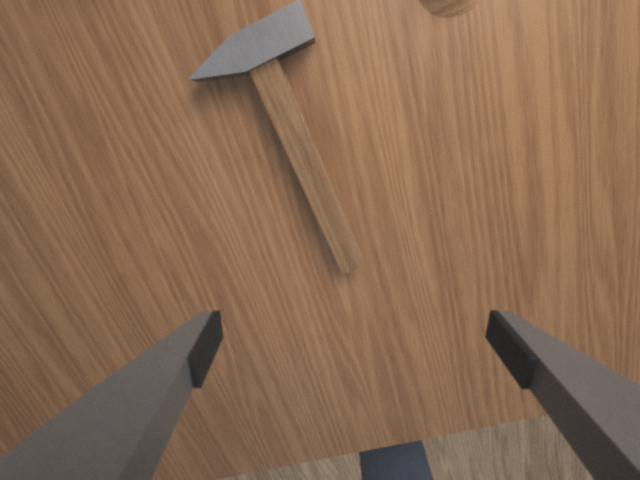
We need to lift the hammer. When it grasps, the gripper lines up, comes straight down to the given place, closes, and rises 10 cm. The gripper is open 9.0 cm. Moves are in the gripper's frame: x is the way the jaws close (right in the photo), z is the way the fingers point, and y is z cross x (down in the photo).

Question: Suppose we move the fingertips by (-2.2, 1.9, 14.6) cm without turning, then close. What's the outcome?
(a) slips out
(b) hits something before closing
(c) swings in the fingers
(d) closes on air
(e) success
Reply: c

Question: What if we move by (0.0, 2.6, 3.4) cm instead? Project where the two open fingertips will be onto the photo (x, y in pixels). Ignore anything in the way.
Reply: (248, 329) and (444, 329)

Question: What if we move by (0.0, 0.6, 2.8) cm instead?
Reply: (241, 296) and (455, 295)
